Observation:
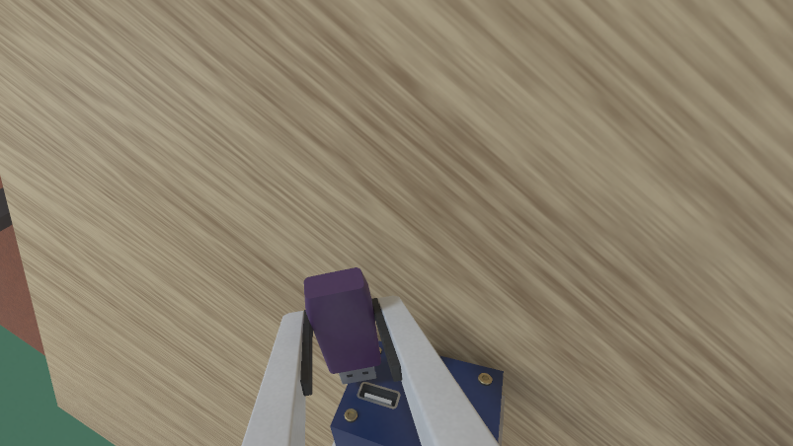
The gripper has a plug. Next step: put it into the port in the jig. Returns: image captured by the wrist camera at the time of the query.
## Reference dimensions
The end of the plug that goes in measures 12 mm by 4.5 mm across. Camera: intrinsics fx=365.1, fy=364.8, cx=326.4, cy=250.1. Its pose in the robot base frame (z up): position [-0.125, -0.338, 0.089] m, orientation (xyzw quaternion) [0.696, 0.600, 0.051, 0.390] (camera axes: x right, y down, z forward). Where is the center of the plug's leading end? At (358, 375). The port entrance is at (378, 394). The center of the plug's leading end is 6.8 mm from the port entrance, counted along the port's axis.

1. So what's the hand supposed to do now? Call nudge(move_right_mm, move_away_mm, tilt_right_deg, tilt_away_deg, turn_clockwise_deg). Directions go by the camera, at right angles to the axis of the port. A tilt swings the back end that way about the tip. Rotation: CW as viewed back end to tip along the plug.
nudge(5.9, -4.0, 2, 8, 28)

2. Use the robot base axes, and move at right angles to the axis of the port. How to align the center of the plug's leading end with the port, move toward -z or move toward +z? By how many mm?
1 mm +z

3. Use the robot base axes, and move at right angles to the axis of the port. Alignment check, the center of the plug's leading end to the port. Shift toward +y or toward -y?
+y

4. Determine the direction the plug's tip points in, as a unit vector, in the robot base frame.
[0.97, -0.17, -0.15]

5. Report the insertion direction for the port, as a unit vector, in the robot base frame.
[0.99, -0.14, 0.00]

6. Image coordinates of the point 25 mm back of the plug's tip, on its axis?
(348, 338)

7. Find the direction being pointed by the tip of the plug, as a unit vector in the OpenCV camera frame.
[0.18, 0.68, 0.71]

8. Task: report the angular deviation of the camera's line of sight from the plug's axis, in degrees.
25

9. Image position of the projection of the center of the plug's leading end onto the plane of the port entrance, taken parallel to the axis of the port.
(360, 386)

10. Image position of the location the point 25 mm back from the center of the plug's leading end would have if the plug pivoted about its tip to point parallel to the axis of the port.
(350, 328)
